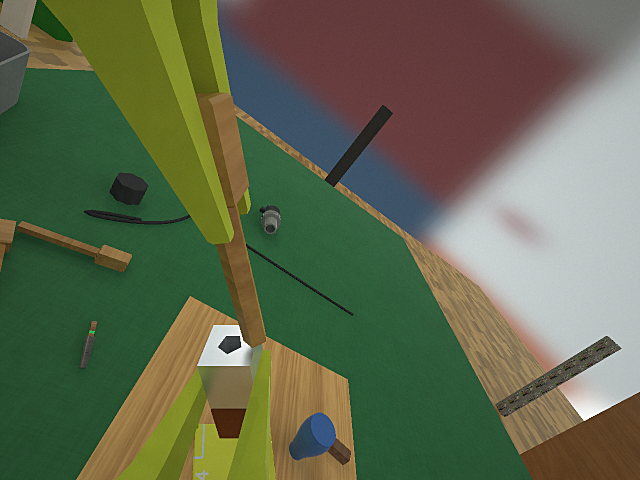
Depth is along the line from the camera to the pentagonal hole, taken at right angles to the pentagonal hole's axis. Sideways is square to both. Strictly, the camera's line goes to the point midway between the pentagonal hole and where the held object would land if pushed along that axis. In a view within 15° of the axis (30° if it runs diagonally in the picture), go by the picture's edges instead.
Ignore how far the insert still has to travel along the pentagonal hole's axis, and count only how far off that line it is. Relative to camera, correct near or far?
Far
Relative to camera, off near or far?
Near
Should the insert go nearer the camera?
No
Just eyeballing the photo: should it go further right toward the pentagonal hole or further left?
It should go further left.
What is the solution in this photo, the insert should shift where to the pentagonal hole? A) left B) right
A
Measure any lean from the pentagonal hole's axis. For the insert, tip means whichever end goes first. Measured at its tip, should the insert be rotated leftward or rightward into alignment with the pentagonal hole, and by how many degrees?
Leftward, 4°
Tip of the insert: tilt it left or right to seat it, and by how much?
Left by 4°
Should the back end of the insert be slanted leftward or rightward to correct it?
It should be slanted rightward.
